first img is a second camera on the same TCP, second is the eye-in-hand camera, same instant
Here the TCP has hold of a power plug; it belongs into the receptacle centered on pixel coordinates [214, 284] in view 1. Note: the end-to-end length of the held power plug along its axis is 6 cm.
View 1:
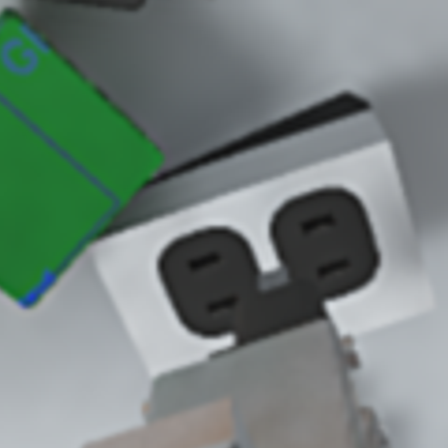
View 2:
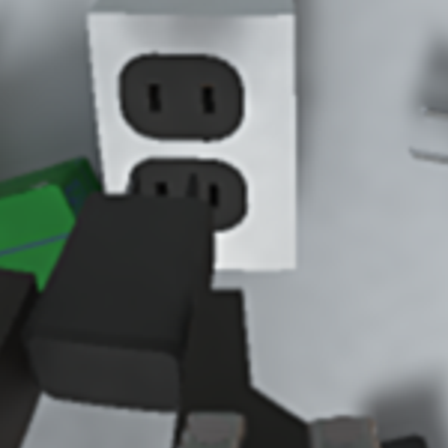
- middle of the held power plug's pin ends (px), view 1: (282, 295)
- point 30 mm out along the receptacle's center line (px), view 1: (215, 352)
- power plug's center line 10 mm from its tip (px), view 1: (286, 318)
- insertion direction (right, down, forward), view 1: [-0.14, -0.51, 0.85]
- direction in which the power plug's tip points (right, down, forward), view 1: [-0.15, -0.50, 0.85]
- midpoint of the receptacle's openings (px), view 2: (187, 196)
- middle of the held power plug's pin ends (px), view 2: (165, 183)
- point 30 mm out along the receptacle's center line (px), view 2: (171, 270)
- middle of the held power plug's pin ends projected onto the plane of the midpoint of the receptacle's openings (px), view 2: (177, 141)
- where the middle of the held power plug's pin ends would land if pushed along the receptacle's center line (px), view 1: (276, 256)
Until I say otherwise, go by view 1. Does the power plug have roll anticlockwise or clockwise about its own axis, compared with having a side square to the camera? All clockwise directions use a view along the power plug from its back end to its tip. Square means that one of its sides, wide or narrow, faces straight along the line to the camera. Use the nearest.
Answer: anticlockwise
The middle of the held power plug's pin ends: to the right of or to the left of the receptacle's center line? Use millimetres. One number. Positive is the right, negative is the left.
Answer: 15.5
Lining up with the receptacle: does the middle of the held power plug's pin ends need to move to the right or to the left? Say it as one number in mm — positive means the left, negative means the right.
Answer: 15.5
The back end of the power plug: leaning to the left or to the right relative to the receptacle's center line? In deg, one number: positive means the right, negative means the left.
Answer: 0.7
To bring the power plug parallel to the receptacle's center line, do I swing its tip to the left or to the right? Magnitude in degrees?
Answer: 0.7 deg right
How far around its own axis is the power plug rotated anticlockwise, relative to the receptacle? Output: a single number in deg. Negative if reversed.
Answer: 0.0
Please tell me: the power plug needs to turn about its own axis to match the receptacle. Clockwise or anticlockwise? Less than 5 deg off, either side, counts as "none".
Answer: none
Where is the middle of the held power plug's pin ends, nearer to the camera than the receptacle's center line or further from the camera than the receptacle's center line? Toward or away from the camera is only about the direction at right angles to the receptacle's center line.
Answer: nearer
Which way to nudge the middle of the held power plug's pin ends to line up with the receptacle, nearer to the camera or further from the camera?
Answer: further
